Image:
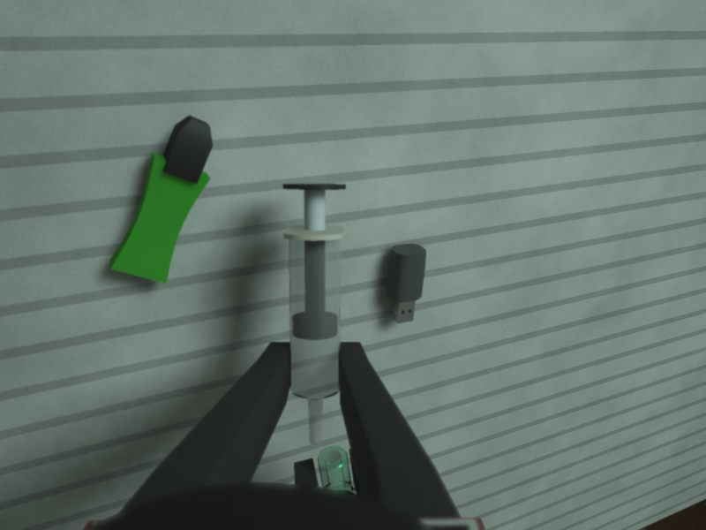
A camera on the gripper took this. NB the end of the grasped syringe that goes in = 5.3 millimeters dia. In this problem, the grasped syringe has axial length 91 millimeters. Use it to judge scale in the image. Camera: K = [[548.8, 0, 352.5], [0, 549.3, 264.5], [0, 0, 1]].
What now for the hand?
Swing the grasped syringe's tail end 9° to the left and 18° nearer to the camera, pivoting on its tip. Move the grasped syringe 5.0 mm to the right and 2.2 mm nearer to the camera. Then push it straight in.
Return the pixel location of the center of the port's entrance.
(332, 456)
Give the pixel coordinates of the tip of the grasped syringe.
(315, 441)
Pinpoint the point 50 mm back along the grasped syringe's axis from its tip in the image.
(314, 305)
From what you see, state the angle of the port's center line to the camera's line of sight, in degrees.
42°
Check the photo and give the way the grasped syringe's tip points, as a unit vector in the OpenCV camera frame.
[-0.01, 0.99, 0.17]
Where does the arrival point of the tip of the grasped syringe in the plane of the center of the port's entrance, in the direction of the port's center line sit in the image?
(317, 454)
